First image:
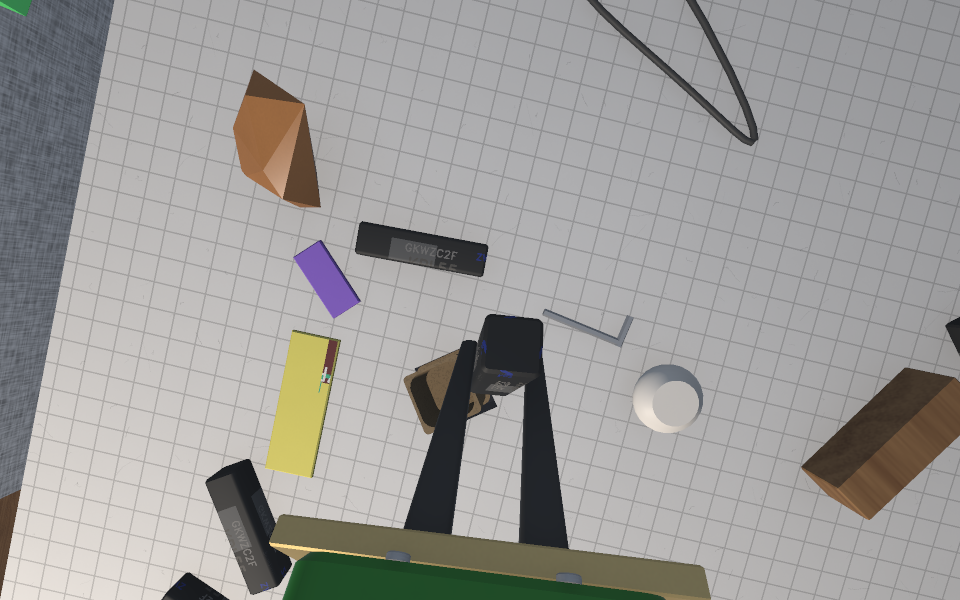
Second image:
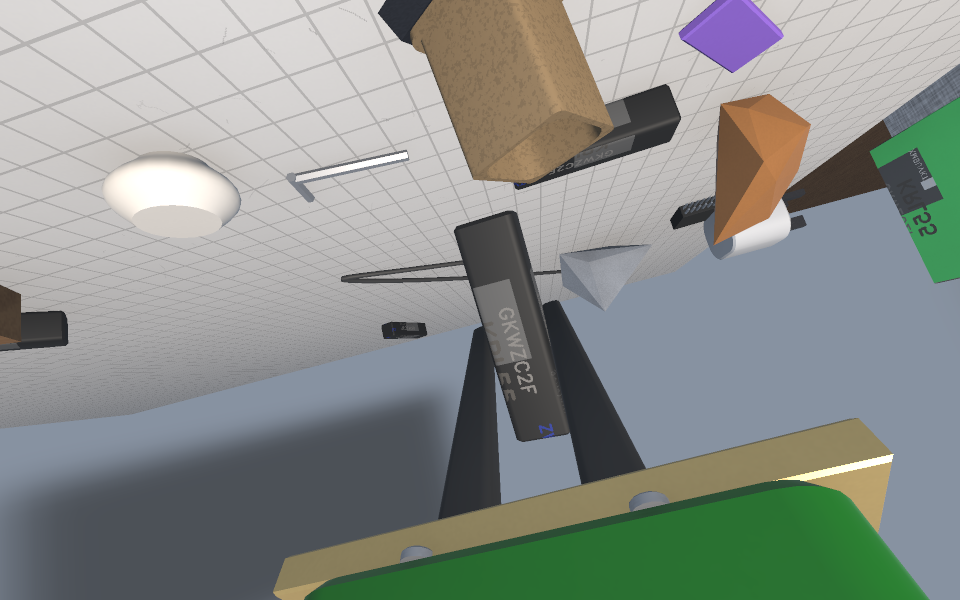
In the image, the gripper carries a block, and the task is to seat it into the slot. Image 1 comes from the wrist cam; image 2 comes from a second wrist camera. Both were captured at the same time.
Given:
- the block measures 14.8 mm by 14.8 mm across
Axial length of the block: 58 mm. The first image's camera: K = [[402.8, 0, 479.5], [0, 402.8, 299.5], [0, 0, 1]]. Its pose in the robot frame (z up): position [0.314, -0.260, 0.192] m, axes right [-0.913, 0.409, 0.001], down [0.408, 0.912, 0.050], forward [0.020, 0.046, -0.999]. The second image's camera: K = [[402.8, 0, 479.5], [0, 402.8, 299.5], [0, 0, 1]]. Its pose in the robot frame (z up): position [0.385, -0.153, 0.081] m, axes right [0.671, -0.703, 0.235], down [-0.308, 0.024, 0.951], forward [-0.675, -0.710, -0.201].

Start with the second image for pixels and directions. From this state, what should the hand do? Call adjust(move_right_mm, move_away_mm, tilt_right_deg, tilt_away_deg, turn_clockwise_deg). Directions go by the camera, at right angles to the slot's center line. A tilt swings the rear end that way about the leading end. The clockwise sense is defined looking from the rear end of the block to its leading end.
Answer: adjust(17.7, -10.8, 6, -13, -29)
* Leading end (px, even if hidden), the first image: (490, 374)
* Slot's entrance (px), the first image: (442, 394)
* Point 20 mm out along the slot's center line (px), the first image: (432, 402)
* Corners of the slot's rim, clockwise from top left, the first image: (406, 379), (456, 357), (478, 409), (427, 431)
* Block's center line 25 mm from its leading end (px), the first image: (497, 364)
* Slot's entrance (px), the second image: (543, 153)
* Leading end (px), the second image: (485, 218)
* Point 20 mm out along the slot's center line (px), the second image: (577, 238)
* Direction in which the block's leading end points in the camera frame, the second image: [-0.28, -0.95, -0.16]
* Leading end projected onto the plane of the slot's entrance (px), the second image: (478, 199)
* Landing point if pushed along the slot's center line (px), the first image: (490, 373)
